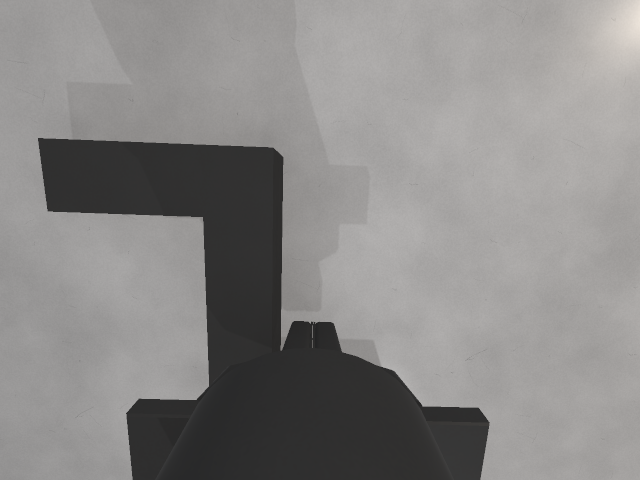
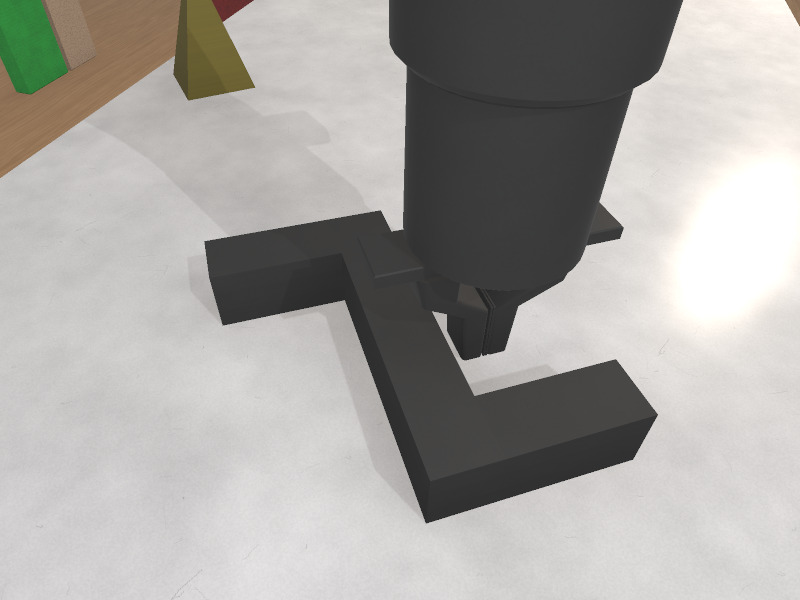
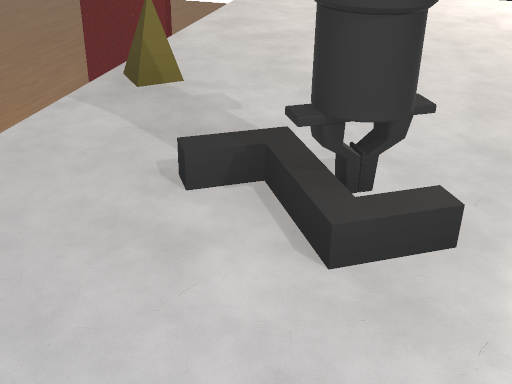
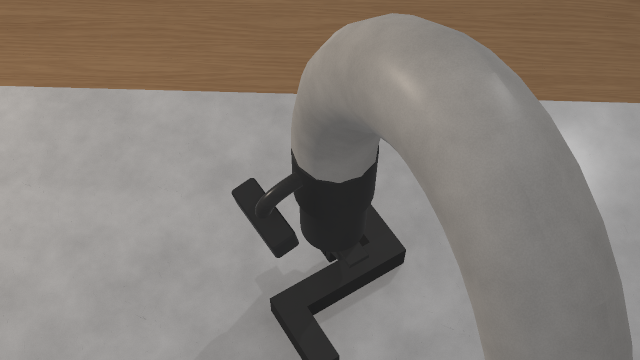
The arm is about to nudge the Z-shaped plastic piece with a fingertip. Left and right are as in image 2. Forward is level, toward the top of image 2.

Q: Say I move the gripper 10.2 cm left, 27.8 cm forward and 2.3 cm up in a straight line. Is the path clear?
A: Yes.
